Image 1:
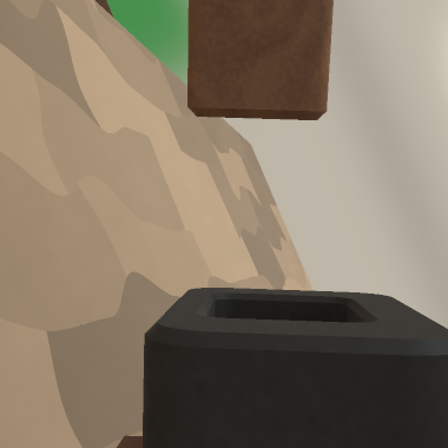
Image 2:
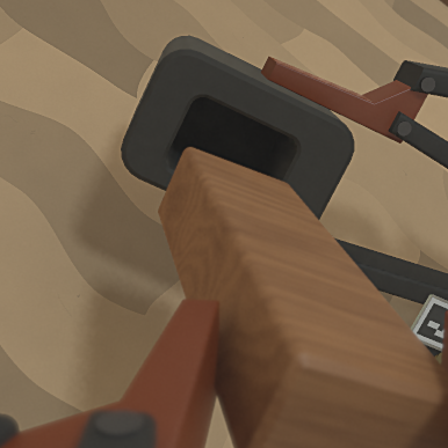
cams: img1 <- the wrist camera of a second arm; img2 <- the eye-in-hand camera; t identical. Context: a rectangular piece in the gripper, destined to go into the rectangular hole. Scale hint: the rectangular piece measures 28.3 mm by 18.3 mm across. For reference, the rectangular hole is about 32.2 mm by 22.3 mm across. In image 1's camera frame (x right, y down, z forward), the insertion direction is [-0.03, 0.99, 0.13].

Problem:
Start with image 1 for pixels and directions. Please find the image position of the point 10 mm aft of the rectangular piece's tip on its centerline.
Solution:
(256,42)
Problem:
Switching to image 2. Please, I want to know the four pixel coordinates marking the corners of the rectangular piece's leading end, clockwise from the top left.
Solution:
(188,150), (284,186), (257,242), (161,210)
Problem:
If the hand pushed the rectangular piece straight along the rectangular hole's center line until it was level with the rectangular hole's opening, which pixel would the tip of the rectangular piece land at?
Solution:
(219,170)
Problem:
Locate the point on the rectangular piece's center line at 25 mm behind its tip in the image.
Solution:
(247,238)
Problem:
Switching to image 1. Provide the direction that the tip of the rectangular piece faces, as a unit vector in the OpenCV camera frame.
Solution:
[-0.03, 0.95, 0.30]
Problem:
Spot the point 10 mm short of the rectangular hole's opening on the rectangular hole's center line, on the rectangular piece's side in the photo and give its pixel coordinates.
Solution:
(286,238)
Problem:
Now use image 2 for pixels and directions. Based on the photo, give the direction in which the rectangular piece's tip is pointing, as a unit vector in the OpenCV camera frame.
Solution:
[-0.24, -0.32, 0.92]
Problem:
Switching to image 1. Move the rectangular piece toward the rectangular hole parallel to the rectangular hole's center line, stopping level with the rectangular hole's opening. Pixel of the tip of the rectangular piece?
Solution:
(247,303)
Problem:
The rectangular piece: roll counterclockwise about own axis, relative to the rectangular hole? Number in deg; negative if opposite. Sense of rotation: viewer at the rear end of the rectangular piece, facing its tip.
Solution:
2
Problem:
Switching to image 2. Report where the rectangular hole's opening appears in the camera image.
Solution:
(232,154)
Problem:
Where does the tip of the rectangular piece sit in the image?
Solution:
(224,198)
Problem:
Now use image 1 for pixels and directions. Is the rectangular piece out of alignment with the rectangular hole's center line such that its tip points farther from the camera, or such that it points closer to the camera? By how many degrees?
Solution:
10° farther
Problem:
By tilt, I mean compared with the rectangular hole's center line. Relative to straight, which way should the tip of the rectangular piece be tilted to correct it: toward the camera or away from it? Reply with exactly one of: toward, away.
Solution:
toward
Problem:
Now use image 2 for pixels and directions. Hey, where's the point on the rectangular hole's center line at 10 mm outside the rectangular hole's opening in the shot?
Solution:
(234,163)
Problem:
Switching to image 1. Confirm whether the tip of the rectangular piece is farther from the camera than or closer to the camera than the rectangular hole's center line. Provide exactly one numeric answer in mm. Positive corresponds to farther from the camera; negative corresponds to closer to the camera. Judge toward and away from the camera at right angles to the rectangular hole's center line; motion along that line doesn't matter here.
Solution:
1.1
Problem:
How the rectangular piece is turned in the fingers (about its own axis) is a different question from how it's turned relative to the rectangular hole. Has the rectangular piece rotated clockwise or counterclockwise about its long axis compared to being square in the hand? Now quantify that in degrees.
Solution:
24° clockwise
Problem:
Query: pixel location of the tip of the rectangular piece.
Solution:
(254,114)
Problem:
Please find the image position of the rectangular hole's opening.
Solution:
(283,305)
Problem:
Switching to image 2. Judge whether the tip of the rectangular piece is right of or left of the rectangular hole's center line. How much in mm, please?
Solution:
3.5 mm left
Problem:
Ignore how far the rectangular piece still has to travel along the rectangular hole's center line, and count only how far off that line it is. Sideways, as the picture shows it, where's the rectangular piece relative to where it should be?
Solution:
Too far left
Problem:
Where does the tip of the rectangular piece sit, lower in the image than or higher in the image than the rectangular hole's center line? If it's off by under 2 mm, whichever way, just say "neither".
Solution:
Lower
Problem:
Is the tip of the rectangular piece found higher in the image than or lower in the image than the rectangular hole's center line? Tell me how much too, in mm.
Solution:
4.3 mm lower
